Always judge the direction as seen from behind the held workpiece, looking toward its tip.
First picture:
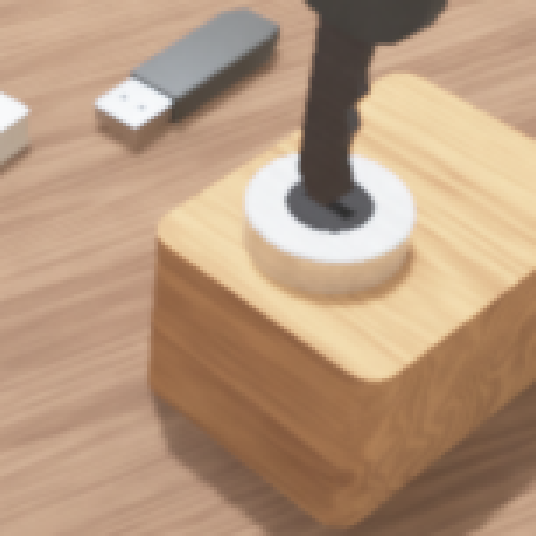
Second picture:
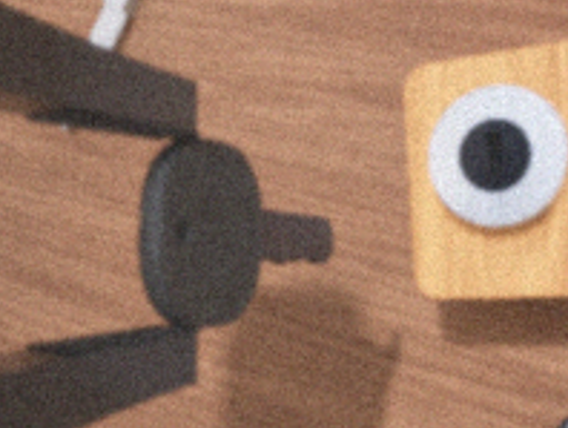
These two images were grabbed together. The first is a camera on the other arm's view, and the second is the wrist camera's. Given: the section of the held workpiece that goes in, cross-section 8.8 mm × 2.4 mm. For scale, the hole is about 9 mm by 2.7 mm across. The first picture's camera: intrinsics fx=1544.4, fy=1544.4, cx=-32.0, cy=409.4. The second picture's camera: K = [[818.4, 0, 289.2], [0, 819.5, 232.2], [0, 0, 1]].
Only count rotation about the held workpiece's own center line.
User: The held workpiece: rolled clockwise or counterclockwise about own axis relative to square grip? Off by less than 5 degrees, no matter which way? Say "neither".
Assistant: neither
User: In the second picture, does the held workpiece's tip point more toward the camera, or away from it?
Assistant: away
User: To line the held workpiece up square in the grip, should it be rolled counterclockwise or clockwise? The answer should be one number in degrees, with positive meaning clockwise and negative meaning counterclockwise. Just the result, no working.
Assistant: 0
